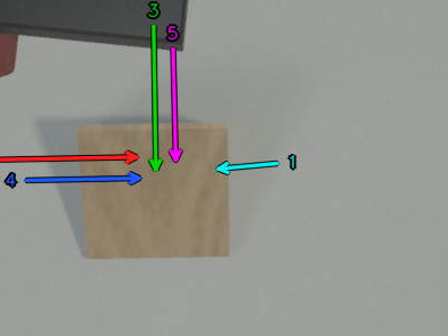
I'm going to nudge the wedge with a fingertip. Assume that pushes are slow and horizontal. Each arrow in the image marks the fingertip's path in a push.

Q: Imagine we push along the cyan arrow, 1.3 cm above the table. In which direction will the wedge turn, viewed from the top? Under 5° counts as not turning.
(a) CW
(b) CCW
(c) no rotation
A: c
